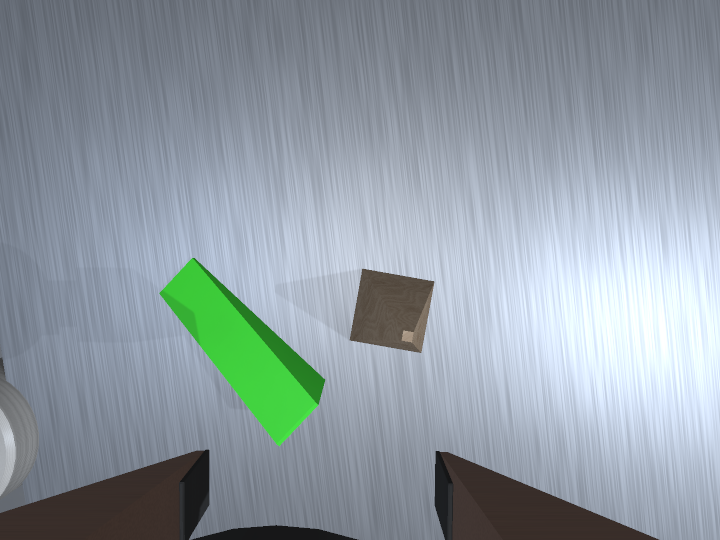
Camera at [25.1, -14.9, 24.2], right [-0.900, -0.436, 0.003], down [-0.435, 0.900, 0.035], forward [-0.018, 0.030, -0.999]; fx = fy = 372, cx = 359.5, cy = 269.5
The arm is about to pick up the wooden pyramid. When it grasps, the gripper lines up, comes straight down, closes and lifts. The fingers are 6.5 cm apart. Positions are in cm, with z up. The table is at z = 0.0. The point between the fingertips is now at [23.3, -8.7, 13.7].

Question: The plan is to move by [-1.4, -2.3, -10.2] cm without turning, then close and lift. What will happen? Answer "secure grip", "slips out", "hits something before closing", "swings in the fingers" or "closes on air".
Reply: secure grip

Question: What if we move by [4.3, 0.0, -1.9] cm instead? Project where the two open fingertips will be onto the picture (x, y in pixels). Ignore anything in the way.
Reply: [117, 389] and [309, 390]

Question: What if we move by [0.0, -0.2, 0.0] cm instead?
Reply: [212, 470] and [437, 471]
